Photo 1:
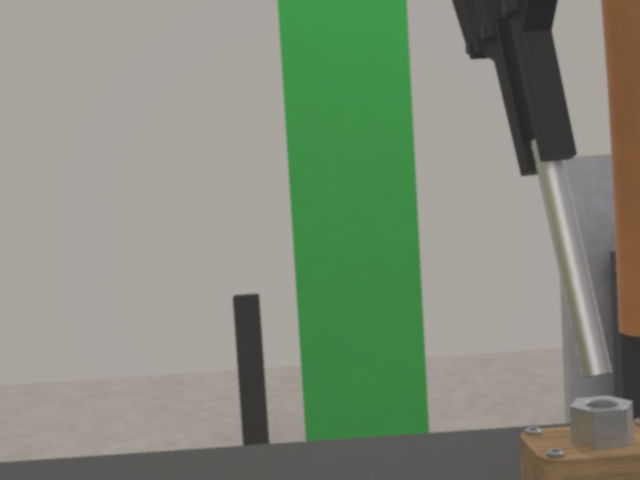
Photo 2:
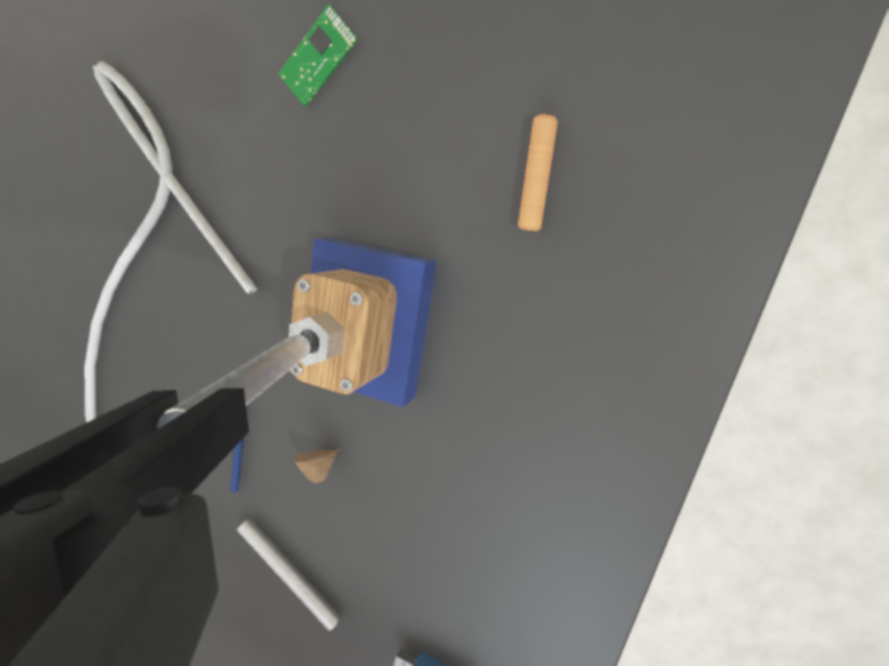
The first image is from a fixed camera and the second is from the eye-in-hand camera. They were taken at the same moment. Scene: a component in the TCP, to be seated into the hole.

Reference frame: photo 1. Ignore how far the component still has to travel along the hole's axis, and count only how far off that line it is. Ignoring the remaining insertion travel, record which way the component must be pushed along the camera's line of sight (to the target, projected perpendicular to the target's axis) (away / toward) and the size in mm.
Toward, 2 mm

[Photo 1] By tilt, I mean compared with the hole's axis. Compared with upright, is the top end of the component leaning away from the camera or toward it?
away

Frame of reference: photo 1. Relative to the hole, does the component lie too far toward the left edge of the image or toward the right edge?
It lies too far toward the left edge.

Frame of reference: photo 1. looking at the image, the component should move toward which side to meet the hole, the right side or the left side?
the right side

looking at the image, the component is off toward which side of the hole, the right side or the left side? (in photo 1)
the left side

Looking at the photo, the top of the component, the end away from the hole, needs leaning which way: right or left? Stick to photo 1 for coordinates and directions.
right
